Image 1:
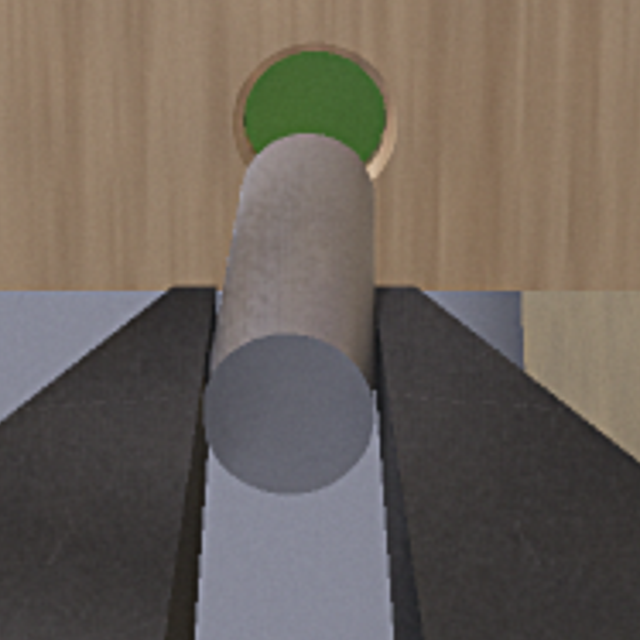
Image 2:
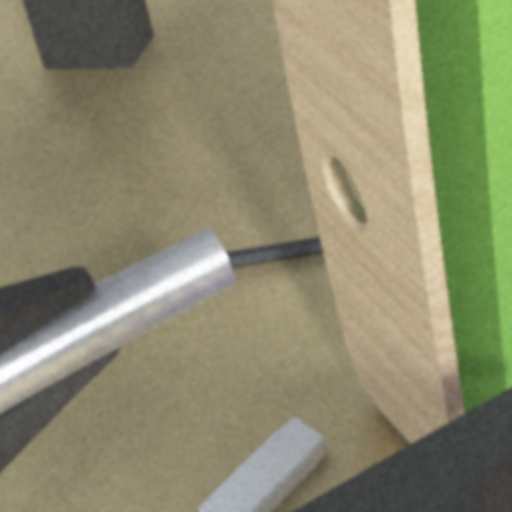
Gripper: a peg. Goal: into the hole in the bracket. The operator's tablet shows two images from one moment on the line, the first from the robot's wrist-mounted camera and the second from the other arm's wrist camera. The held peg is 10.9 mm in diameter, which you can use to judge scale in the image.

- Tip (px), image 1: [307, 198]
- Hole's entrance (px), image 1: [315, 123]
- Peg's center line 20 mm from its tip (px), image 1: [300, 278]
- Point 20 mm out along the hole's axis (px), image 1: [317, 183]
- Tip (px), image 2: [219, 257]
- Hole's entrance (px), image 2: [344, 193]
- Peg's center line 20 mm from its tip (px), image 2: [116, 310]
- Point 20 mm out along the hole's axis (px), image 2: [247, 245]
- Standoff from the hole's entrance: 25.4 mm
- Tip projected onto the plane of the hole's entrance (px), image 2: [344, 190]
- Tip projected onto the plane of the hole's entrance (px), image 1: [306, 121]
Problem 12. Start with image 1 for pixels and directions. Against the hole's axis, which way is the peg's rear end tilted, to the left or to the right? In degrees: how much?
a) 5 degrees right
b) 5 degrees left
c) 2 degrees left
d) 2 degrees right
c
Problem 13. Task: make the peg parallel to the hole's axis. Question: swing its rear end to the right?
Yes
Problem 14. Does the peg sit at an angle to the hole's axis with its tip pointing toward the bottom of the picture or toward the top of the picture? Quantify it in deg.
1 degree up
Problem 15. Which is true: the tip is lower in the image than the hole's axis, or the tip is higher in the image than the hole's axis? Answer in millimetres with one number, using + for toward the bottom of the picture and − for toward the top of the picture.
-0.2
